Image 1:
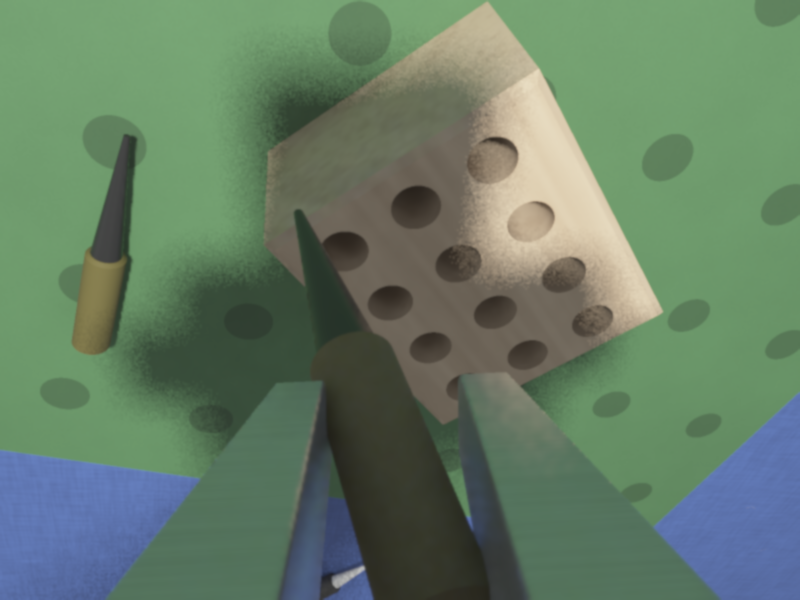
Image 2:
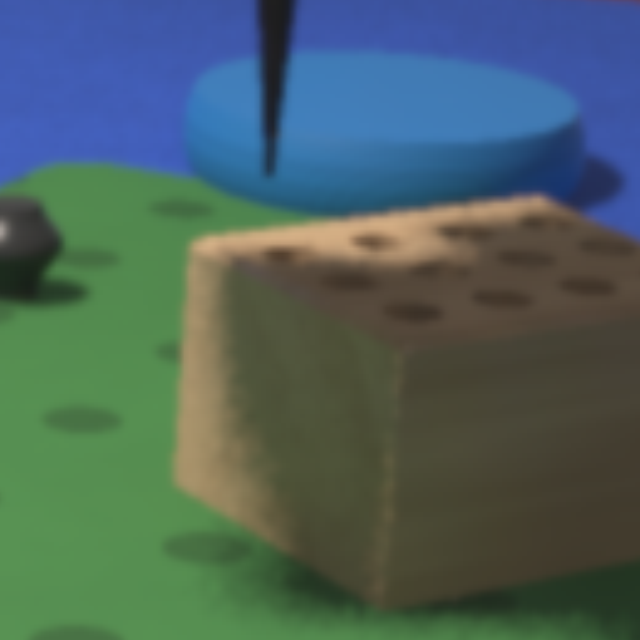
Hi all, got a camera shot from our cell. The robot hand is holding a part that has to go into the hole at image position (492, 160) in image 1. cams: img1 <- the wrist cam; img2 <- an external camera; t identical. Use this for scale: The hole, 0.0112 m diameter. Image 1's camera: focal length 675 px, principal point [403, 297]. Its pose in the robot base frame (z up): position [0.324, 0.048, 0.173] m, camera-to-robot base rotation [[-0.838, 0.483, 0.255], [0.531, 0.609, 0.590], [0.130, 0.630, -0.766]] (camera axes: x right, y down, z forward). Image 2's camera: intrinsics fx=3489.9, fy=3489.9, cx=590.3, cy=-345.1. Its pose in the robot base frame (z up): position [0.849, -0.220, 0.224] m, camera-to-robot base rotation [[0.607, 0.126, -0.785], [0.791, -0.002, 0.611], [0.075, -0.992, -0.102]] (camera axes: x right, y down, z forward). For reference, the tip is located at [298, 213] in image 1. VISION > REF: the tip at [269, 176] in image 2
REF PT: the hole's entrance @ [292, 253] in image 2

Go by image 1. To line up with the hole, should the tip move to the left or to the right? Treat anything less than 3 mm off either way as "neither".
Right

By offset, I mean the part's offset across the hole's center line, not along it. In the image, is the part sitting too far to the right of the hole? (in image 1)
No

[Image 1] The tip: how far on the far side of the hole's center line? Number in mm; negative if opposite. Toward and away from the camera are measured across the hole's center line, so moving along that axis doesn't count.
-14.9

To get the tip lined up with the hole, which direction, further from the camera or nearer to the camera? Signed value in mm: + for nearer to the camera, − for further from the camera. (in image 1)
-14.9

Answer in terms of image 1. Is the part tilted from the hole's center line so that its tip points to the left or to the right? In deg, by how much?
Left, 10°

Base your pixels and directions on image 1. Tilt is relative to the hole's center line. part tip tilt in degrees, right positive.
-10

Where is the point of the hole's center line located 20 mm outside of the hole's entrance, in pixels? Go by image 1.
[517, 210]

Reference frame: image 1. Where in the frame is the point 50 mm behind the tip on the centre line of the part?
[374, 425]

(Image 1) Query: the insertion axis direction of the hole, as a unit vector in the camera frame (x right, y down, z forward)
[-0.13, -0.63, 0.77]

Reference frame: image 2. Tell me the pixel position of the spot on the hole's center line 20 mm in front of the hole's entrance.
[299, 146]

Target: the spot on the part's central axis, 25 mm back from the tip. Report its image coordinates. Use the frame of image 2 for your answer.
[275, 28]

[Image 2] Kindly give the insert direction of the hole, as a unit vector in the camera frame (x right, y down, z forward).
[-0.08, 0.99, 0.10]

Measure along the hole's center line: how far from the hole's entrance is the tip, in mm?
24.7 mm

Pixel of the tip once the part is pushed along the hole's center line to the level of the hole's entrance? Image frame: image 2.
[259, 318]

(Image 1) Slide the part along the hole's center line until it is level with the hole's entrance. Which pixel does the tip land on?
[297, 147]

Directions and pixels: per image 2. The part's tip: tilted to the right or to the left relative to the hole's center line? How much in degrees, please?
Right, 1°

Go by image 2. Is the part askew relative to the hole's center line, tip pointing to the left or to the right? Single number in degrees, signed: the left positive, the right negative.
-1

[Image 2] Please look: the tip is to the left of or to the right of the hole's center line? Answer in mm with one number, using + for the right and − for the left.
-5.0

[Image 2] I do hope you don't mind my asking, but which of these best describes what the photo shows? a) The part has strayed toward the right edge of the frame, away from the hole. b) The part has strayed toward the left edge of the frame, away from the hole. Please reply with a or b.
b
